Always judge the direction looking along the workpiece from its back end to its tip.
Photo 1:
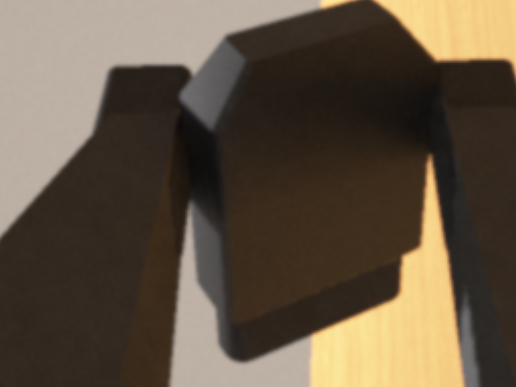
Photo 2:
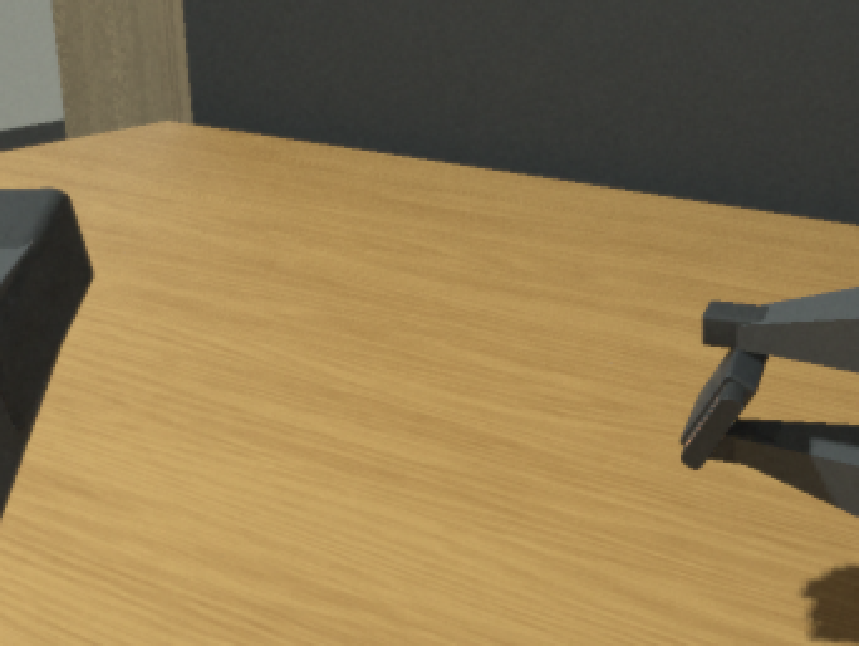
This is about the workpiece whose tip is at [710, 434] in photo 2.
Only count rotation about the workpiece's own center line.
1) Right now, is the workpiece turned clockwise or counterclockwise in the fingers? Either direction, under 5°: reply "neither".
Counterclockwise
